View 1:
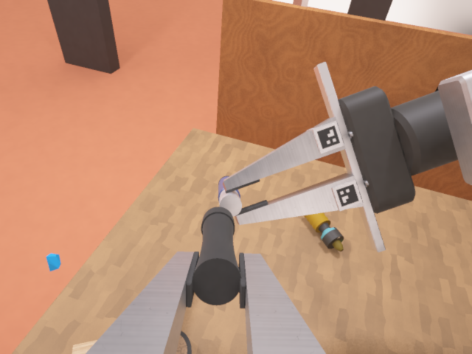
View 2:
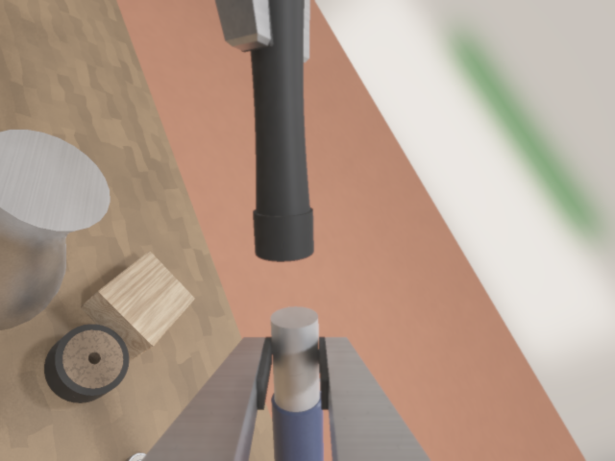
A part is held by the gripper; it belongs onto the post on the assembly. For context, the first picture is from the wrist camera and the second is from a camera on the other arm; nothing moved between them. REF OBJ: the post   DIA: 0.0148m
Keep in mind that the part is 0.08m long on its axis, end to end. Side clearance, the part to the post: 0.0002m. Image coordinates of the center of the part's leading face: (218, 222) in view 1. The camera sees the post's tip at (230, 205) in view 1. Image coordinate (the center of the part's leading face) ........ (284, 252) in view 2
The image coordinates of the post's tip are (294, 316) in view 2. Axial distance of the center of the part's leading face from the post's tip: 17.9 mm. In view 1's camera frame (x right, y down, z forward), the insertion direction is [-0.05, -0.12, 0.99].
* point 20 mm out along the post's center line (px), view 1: (231, 212)
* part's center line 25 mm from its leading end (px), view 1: (217, 234)
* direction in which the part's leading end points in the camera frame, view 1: [-0.05, -0.12, 0.99]
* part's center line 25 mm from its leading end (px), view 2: (281, 175)
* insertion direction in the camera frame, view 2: [0.02, 0.97, 0.25]
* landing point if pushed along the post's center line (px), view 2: (286, 303)
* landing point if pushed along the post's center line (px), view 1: (218, 215)
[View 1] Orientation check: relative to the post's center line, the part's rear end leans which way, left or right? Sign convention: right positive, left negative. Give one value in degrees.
0
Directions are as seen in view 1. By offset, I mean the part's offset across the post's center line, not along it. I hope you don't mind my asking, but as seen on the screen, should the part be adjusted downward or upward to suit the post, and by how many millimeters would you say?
Upward, 6.0 mm
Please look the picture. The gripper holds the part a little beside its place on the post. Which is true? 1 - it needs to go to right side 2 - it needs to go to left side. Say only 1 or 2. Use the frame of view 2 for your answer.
1
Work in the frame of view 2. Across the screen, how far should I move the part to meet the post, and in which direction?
2.3 mm to the right
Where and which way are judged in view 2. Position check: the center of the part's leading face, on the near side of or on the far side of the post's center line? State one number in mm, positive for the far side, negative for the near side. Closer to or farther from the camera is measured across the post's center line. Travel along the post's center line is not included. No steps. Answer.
9.9
